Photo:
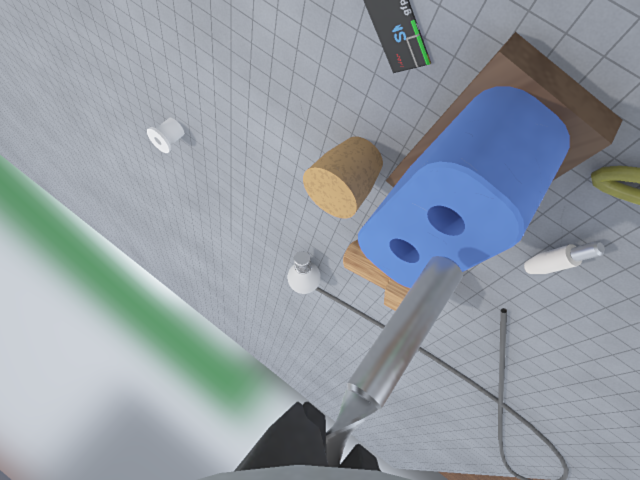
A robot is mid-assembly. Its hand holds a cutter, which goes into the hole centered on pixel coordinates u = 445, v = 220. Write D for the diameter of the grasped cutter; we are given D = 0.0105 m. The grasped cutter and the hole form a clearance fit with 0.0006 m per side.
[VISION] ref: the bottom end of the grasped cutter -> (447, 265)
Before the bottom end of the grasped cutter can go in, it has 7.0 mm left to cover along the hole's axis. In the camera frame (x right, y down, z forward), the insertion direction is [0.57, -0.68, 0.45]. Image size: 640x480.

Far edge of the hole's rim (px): (439, 231)
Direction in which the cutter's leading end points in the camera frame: [0.59, -0.70, 0.40]
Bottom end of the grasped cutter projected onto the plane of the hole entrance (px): (457, 249)
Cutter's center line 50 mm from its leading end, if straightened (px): (356, 412)

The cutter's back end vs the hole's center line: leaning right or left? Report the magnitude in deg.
Left, 1°

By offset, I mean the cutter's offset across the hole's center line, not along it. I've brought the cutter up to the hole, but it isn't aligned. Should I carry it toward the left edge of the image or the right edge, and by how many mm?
The left edge, 7.4 mm

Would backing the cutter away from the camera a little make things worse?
Yes

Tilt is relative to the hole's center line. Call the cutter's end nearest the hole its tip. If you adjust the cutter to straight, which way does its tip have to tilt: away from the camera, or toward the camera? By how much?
Away from the camera, 3 degrees

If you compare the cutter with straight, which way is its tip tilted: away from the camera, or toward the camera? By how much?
Toward the camera, 3 degrees
